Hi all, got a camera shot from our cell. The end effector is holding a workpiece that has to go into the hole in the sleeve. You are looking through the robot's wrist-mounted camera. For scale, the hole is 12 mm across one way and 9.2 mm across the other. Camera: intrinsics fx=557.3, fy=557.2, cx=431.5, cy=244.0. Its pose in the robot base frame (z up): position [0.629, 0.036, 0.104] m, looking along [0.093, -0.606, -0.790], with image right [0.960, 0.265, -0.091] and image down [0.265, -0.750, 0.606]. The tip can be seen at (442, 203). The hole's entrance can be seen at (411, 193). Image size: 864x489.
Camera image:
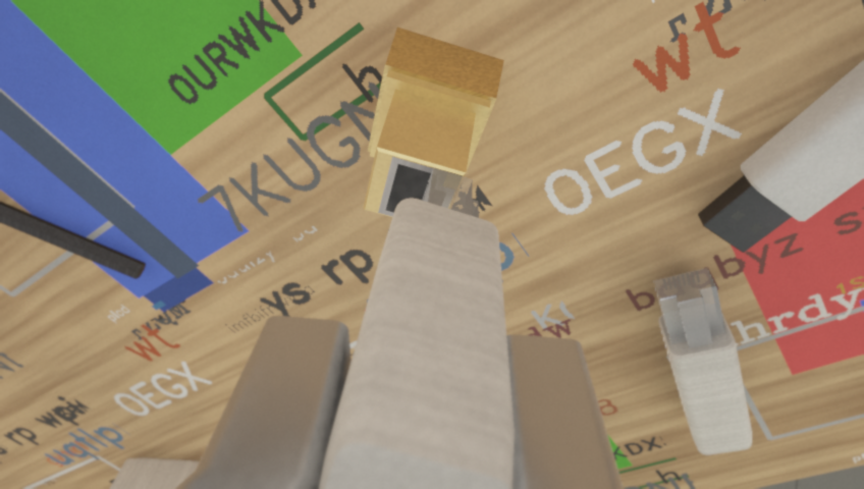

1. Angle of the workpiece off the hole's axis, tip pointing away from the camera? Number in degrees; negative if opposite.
21

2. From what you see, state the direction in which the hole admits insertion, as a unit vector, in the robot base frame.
[0.00, 0.24, -0.97]
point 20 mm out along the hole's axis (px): (387, 288)
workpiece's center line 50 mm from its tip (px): (414, 452)

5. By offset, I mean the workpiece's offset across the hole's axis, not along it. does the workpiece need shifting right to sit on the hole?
no

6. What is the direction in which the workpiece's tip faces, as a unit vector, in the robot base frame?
[0.01, -0.13, -0.99]

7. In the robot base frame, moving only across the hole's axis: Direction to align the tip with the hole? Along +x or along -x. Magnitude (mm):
-x, 5.2 mm

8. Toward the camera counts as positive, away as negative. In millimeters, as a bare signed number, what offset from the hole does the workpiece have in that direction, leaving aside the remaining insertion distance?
1.9

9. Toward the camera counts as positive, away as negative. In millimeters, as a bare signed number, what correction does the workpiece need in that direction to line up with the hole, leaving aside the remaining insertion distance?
-1.9
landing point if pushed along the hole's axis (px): (444, 192)

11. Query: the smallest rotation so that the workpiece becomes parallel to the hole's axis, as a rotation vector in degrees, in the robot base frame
[21, 0, 0]
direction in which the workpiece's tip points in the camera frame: [0.06, -0.50, 0.86]
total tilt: 21 degrees
